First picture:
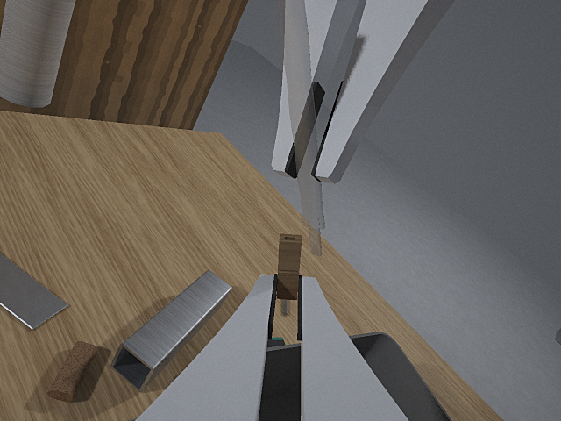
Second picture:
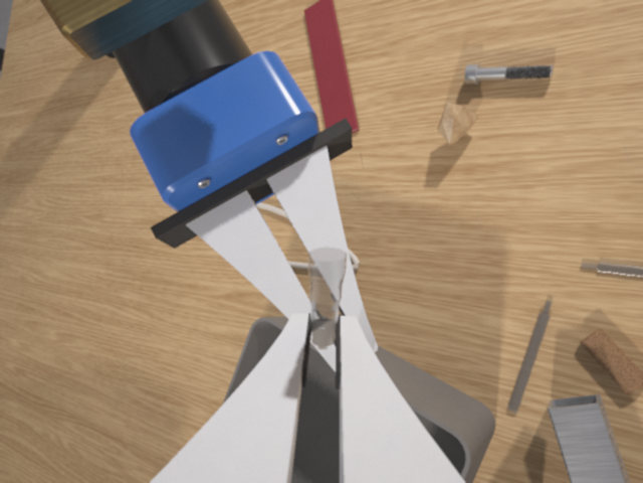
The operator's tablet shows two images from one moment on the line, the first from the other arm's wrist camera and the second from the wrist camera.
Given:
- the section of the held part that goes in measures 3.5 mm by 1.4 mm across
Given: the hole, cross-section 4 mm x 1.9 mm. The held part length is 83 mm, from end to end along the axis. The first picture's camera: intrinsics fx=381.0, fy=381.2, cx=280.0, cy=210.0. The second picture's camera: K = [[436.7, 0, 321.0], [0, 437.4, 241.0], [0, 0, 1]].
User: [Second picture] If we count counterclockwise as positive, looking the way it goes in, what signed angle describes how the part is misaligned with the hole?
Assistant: -30°

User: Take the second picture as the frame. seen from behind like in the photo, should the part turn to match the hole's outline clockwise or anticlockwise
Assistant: anticlockwise

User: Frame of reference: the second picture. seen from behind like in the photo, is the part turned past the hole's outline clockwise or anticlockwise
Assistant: clockwise

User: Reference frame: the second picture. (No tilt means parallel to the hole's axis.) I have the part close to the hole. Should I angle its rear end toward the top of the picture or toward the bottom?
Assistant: Bottom

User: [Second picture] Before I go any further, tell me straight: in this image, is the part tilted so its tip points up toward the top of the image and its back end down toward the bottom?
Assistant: No

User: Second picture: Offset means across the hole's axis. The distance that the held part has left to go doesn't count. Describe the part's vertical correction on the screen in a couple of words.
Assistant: Move it down

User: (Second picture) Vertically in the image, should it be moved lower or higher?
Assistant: Lower

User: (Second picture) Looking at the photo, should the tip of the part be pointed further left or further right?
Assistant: It should be pointed further right.

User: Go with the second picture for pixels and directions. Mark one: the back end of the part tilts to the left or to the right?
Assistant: right

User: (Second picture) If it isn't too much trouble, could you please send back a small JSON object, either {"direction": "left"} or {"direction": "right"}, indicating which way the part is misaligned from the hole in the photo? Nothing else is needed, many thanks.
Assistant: {"direction": "left"}

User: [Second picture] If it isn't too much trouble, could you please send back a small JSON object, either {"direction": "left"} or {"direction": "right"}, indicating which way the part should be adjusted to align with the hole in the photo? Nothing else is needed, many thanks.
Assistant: {"direction": "right"}

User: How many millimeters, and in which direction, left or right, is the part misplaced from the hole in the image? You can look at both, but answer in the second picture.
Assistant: 11.5 mm, left
